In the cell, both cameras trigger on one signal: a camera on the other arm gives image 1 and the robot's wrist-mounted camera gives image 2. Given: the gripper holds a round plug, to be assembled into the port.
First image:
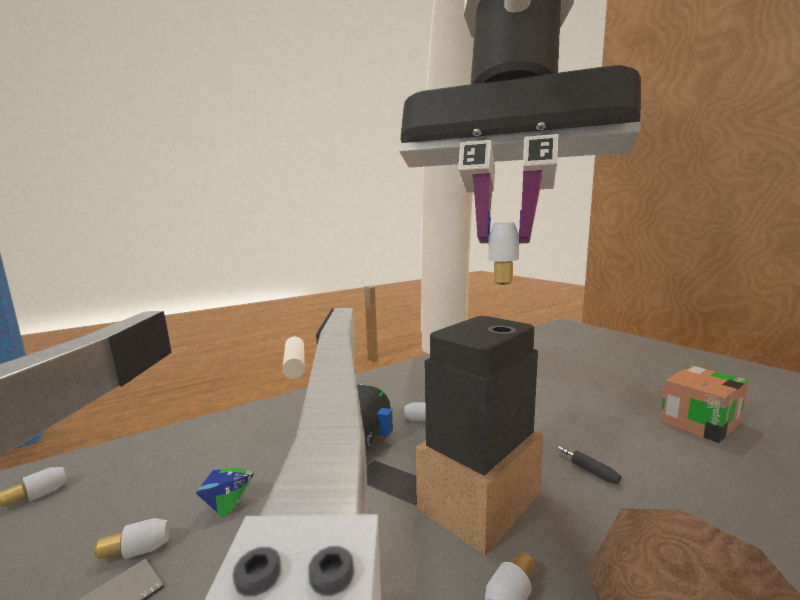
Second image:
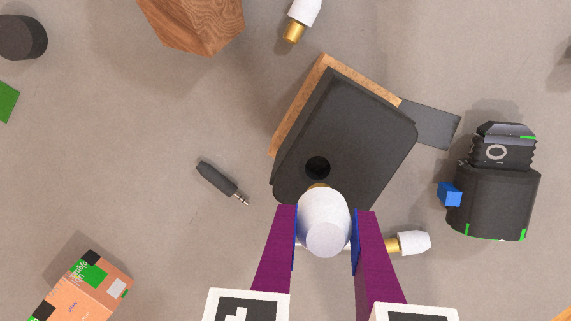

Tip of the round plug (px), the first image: (503, 283)
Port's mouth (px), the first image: (501, 329)
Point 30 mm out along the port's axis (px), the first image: (503, 279)
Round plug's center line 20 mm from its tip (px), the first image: (503, 249)
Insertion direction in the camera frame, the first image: [0.03, 0.98, 0.22]
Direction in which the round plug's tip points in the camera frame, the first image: [0.04, 0.98, 0.21]
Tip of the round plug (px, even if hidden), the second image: (319, 195)
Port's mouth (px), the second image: (317, 168)
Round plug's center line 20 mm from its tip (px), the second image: (322, 218)
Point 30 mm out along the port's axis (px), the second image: (319, 194)
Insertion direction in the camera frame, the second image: [0.05, -0.28, 0.96]
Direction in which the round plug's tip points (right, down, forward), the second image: [0.03, -0.28, 0.96]
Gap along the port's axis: 27.3 mm
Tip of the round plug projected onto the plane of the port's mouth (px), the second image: (317, 171)
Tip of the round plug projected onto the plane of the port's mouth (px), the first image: (501, 328)
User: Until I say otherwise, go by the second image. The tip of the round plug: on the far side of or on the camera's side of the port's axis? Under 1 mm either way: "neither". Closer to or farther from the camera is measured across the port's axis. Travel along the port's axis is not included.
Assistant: Far side
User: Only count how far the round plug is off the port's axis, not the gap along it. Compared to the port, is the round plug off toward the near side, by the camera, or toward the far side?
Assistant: Toward the far side, 1.5 mm.
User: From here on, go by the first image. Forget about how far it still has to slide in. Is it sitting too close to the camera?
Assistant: No
